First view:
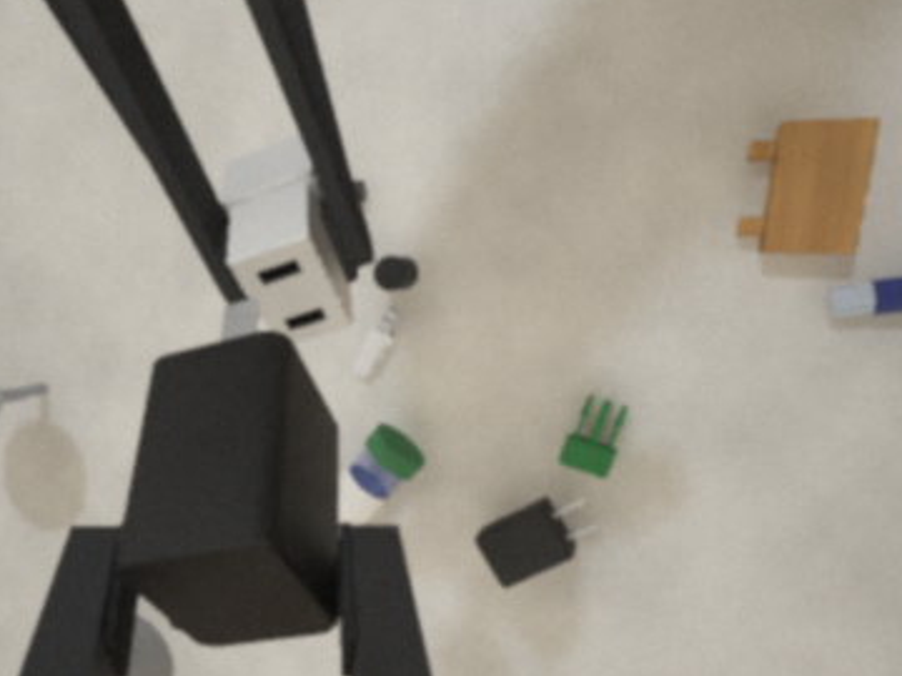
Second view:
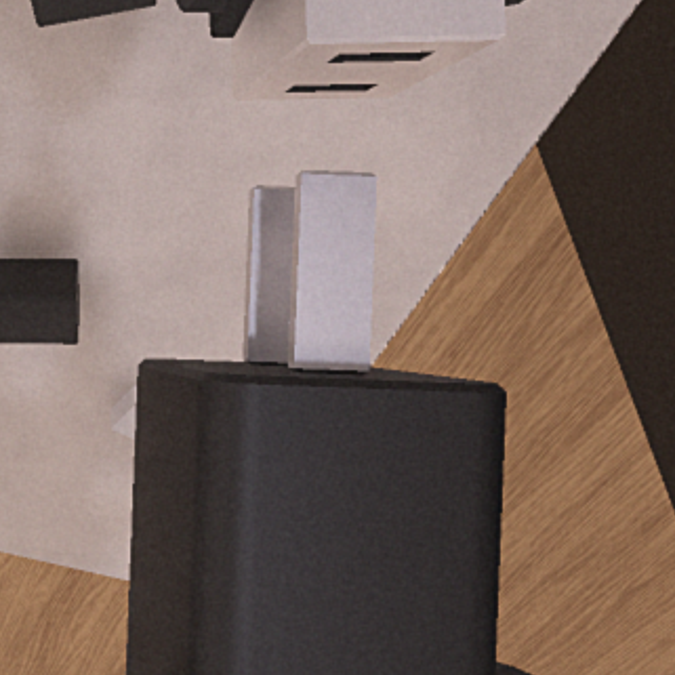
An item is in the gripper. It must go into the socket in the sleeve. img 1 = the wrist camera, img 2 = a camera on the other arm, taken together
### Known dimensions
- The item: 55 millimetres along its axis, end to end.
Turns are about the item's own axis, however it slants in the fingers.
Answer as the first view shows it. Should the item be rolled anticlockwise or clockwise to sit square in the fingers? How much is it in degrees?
21 degrees clockwise
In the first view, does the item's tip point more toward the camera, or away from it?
away
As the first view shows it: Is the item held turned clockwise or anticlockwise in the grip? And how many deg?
21 degrees anticlockwise
